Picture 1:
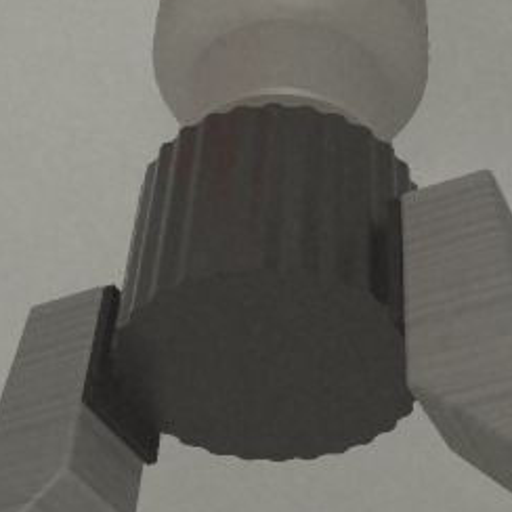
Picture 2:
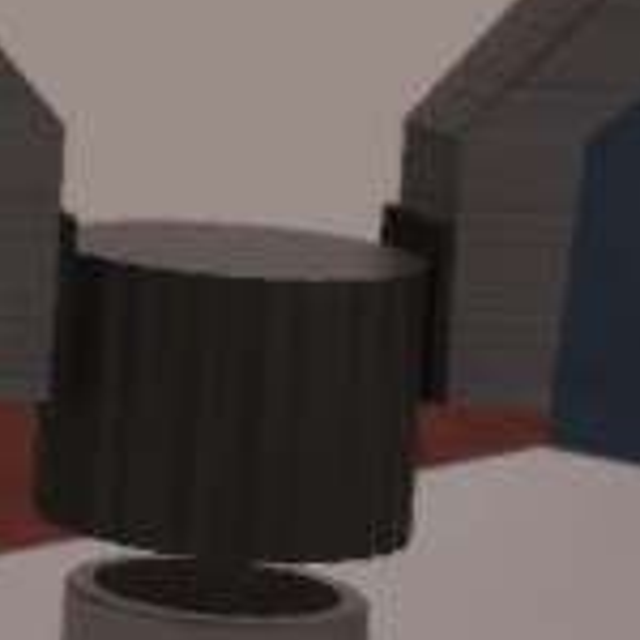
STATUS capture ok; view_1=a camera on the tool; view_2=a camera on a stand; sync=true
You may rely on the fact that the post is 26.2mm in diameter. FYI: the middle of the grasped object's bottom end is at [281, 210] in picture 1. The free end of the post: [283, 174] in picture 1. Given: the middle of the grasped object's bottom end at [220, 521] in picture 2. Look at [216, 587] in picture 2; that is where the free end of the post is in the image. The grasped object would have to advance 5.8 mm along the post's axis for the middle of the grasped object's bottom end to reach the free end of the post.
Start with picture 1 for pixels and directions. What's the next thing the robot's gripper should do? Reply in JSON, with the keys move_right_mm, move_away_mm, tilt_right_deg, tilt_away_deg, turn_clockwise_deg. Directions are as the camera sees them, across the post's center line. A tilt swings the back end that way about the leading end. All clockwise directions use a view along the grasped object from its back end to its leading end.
{"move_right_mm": 0.0, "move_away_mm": -0.2, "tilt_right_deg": 0, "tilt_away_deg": 0, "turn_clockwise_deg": 0}
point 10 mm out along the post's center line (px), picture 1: [279, 235]
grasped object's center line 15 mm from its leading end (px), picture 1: [274, 308]
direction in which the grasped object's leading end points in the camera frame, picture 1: [-0.02, -0.71, 0.70]
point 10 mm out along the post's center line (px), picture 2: [222, 472]
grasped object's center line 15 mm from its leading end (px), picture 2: [230, 349]
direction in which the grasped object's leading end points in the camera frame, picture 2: [-0.05, 1.00, 0.04]
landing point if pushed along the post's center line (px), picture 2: [216, 587]
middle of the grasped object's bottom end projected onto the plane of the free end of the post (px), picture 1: [283, 175]
